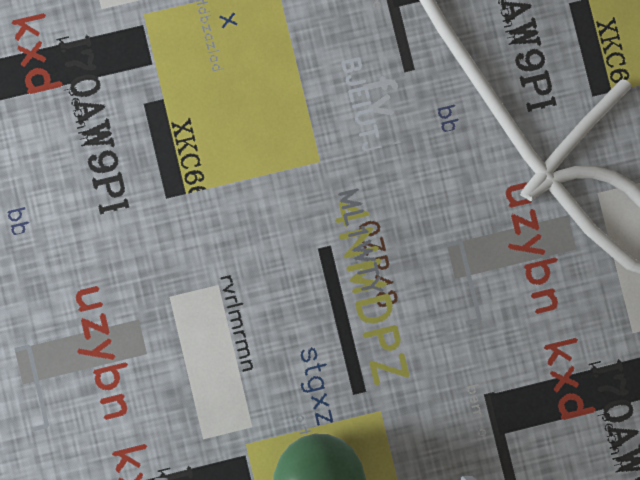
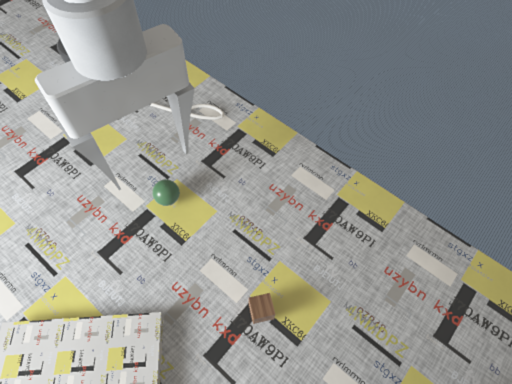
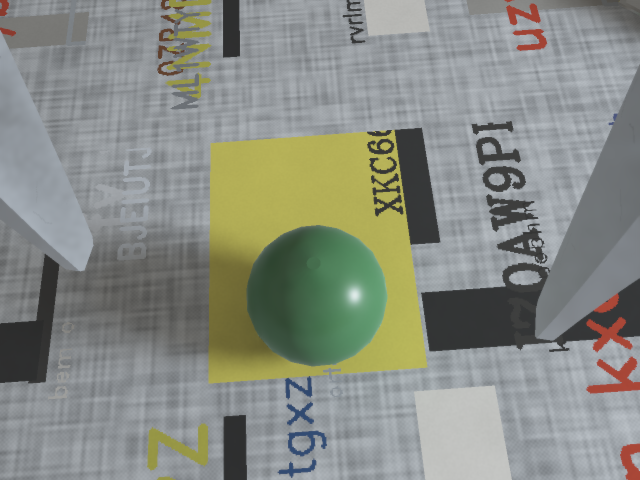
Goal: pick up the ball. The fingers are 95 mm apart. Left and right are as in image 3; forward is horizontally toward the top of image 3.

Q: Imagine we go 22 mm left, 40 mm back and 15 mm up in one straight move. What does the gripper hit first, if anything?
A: Nothing
